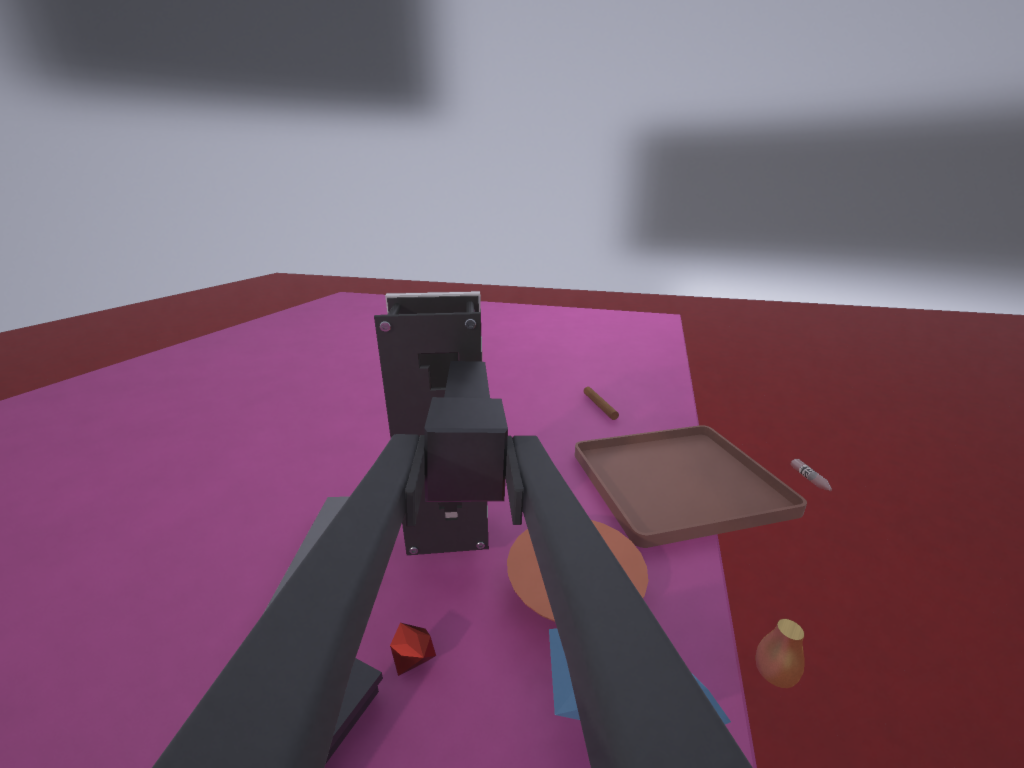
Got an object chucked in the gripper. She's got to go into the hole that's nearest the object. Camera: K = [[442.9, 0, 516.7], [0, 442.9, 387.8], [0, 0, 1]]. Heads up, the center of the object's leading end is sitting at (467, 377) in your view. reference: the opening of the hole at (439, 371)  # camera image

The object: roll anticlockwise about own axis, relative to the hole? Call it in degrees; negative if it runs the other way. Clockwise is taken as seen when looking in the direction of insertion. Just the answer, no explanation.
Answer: -4

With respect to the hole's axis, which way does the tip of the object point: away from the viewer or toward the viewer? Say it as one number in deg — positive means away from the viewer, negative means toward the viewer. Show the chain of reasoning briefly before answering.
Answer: If it were straight, the object would be seen about 23° from end-on
It's seen about 16° from end-on
Its rear end leans 23 - 16 = 7° toward the viewer, so its tip points away from the viewer
So: 7

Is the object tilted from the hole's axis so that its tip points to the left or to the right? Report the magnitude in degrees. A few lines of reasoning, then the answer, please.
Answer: Tip at (467, 377)
50 mm back along its center line: (467, 408)
If it were straight, that would be at (467, 421)
The difference has a component of 2.0 px to the left
At about 2.31 px/mm, that's 2.0 / 2.31 = 0.9 mm
Its rear end leans asin(0.9 / 50) = 1° that way, so its tip points to the right
So: 1° right

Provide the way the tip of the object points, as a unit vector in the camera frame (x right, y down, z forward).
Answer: [-0.10, -0.29, 0.95]

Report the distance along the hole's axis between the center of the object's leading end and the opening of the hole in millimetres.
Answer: 10.1 mm

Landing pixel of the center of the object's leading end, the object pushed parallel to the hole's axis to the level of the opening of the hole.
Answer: (467, 370)
